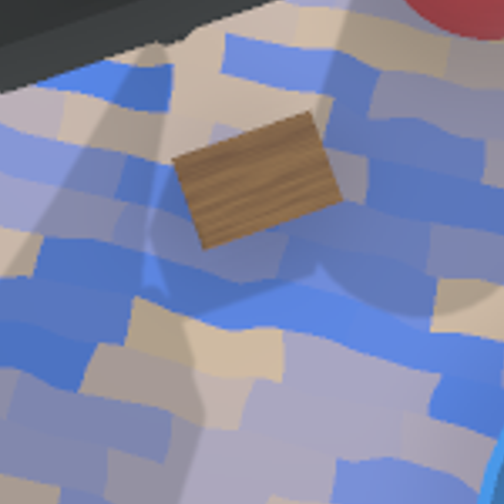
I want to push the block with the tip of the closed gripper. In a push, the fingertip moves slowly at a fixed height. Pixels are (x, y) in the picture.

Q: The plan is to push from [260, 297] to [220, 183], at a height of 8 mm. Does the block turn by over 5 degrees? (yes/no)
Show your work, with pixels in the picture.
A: In the picture, it goes mostly up.
The center of mass is at [255, 181].
The push's line passes left of the center of mass.
Pushing up, left of the center of mass, turns it clockwise.
Answer: yes
